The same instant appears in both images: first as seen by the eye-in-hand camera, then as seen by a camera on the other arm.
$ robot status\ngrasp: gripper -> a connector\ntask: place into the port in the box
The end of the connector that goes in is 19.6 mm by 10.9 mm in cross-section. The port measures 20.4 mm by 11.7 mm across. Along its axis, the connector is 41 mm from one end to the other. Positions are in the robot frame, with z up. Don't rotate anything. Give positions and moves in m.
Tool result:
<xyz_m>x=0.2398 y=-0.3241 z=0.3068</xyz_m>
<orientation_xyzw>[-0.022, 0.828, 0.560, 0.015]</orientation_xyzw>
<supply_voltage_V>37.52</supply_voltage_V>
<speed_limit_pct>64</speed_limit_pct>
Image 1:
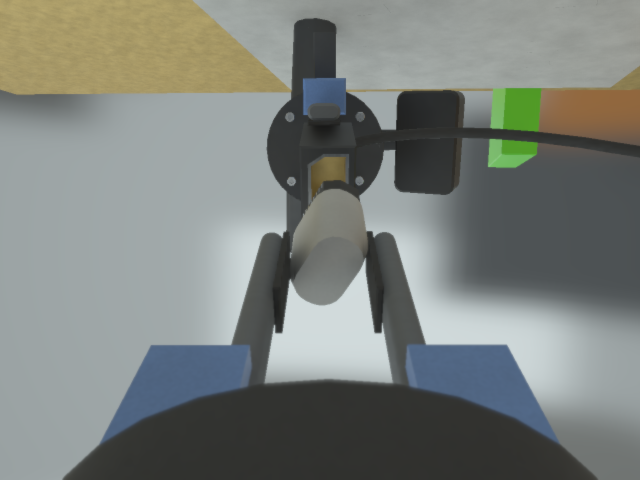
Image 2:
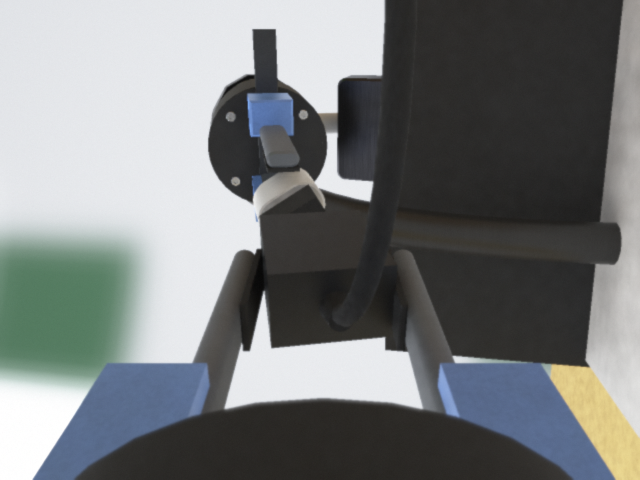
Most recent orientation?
[-0.022, 0.828, 0.560, 0.015]
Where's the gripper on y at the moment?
-0.3241
